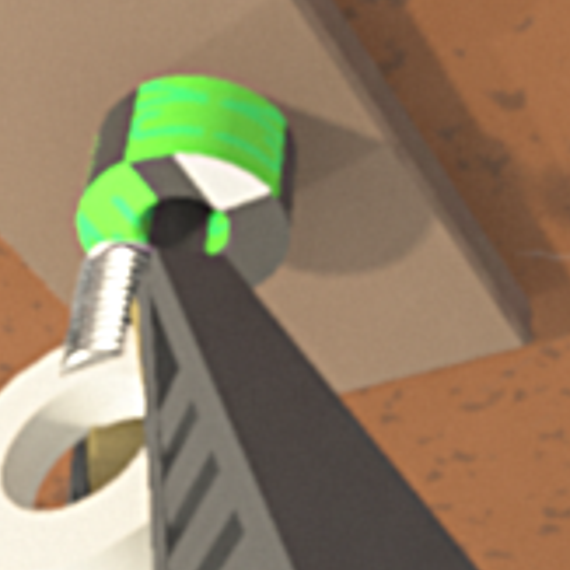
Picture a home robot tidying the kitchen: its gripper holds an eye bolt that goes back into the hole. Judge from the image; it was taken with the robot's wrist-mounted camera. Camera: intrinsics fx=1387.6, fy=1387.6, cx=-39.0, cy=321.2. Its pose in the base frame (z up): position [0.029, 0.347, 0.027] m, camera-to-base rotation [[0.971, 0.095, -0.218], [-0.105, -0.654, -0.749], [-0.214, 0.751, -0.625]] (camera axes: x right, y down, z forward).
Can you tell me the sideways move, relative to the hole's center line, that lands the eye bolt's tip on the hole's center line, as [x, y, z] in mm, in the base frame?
[3.4, -8.6, 0.0]
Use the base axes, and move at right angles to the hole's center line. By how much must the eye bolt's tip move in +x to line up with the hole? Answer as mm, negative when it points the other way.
3.4
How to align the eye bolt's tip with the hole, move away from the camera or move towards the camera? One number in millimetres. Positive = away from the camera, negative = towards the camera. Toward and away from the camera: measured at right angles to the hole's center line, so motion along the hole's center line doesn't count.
8.2
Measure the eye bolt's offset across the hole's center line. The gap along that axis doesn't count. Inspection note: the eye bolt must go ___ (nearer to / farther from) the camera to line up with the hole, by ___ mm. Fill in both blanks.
Farther from, 8.2 mm
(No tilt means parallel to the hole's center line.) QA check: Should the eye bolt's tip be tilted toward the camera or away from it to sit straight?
The tip should be tilted 8° toward the camera.
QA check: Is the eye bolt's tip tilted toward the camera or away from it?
The tip is tilted 8° away from the camera.
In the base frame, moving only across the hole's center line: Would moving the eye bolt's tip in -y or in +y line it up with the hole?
-y
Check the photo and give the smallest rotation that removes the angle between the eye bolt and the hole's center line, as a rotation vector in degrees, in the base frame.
[8, -1, 0]
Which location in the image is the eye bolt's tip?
(126,272)
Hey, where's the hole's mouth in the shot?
(182,232)
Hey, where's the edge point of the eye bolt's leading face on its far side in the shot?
(121,305)
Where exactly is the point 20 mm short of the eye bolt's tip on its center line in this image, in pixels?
(96,436)
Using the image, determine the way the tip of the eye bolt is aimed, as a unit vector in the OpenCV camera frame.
[0.20, -0.66, 0.73]
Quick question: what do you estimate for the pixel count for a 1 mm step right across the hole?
10.3
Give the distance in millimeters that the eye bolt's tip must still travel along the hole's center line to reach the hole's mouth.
13.9 mm
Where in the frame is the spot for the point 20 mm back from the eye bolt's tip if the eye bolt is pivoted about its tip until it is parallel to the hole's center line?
(91,458)
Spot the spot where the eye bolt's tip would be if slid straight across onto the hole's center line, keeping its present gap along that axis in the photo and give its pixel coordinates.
(165,340)
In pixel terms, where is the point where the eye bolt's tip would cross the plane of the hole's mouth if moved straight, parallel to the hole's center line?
(147,164)
